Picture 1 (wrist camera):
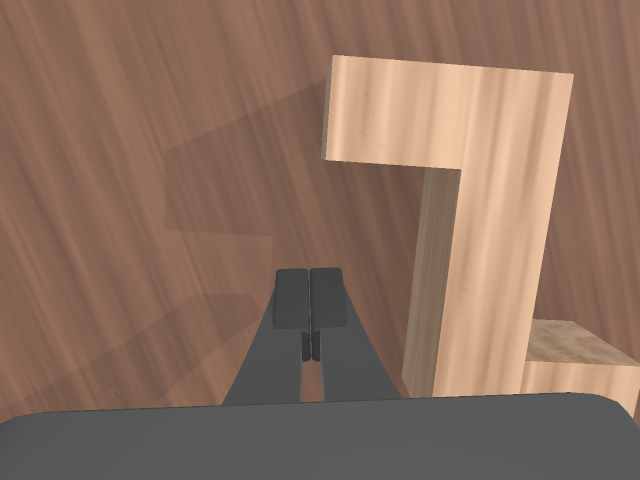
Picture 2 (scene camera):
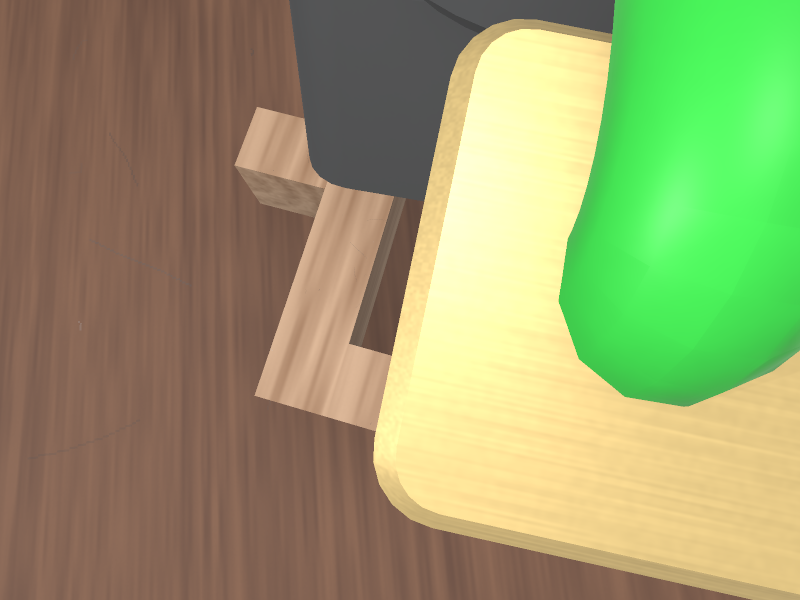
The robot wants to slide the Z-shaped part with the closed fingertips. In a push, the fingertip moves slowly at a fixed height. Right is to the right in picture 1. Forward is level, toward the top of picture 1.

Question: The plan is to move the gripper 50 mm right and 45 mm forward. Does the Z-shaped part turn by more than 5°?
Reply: Yes.

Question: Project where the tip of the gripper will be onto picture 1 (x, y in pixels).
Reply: (500, 116)
